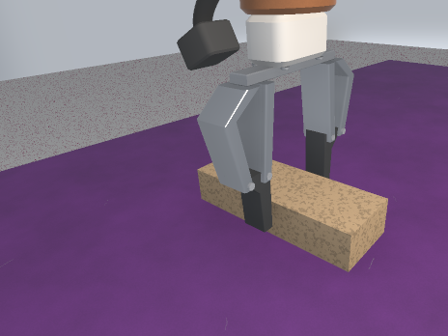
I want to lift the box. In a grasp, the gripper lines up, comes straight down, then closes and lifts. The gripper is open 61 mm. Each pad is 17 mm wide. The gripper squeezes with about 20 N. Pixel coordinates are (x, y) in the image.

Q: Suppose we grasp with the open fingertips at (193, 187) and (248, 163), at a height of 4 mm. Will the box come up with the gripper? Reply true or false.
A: false
